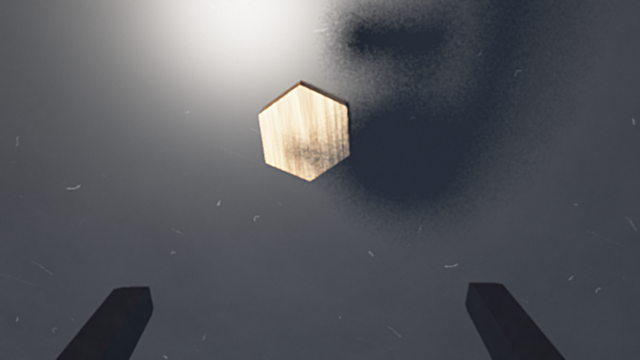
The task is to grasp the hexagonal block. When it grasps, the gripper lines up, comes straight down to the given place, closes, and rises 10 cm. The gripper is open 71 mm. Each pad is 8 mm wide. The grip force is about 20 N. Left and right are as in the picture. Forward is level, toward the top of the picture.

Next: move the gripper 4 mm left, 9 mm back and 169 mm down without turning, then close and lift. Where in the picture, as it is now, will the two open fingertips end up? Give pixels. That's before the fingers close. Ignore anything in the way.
(249, 131) and (359, 131)

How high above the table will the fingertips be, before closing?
12 mm

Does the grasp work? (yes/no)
yes

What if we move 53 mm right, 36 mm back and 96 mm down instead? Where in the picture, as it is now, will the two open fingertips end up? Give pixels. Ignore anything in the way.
(345, 222) and (487, 221)
